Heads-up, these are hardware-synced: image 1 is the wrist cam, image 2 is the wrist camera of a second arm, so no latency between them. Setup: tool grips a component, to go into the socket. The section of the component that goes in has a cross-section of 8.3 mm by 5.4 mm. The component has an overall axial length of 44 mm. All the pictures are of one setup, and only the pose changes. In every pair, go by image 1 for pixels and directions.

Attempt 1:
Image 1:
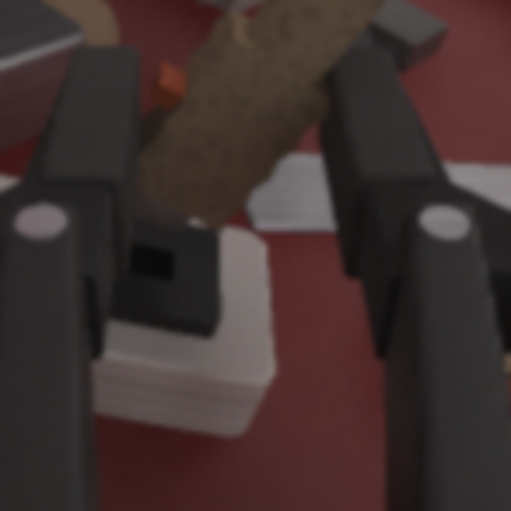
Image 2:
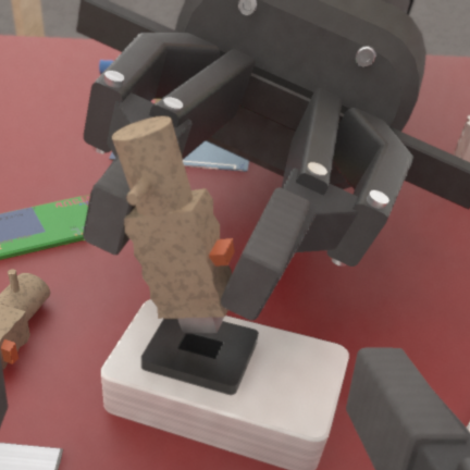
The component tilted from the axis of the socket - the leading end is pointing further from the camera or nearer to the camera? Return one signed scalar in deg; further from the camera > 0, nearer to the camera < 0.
-4
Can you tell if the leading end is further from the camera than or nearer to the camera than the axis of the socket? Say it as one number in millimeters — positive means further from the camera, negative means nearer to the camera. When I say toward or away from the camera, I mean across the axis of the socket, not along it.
1.1
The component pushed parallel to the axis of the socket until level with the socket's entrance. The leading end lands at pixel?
(137, 252)
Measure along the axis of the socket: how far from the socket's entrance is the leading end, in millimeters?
6.9 mm

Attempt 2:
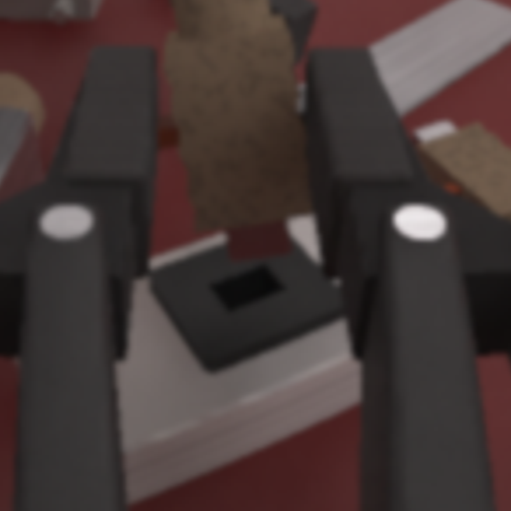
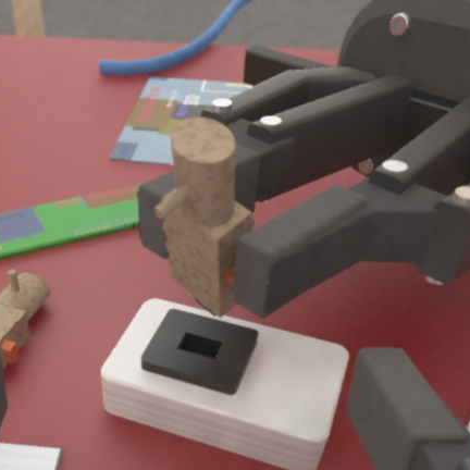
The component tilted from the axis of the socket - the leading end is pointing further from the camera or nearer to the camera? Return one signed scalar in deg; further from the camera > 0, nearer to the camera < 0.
-16
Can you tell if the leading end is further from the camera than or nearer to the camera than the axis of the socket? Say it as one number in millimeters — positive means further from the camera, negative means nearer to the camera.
-3.6
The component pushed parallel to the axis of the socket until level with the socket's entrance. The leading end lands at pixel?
(259, 304)
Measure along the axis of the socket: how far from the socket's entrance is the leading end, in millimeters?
10.3 mm
